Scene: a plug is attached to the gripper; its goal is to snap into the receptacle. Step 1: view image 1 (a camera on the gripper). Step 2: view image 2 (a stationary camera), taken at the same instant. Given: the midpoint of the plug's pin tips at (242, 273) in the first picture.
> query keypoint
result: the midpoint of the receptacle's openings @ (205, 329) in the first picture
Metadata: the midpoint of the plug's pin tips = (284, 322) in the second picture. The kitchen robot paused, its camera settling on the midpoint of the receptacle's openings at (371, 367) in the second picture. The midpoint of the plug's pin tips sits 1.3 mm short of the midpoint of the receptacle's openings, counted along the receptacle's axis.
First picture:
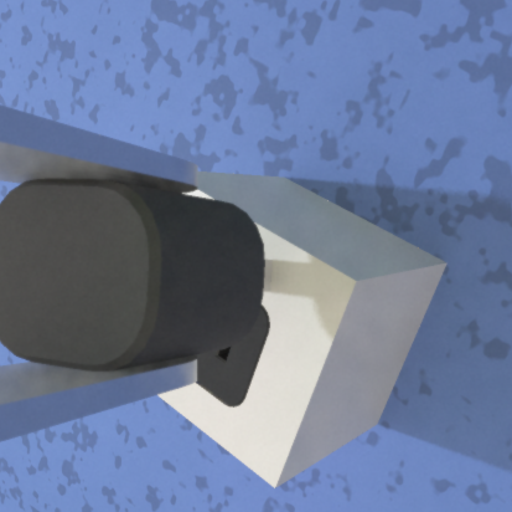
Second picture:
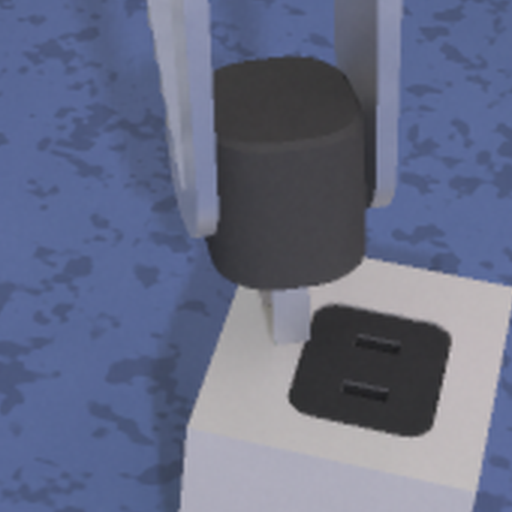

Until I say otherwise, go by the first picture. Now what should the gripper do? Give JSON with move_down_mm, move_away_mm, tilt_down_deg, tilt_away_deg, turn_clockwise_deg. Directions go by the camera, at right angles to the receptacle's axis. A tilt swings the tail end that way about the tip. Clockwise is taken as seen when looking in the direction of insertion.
{"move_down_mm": 10.2, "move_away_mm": 14.2, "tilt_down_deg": 4, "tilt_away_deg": 9, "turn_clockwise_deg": 23}
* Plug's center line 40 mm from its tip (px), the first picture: (88, 273)
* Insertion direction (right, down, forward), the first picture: [0.48, -0.08, 0.88]
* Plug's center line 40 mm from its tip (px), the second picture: (278, 124)
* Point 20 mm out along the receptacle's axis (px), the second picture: (386, 279)
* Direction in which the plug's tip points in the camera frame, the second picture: [0.10, 0.83, 0.55]
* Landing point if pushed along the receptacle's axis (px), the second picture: (284, 327)
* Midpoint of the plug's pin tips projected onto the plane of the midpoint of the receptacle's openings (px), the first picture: (246, 272)
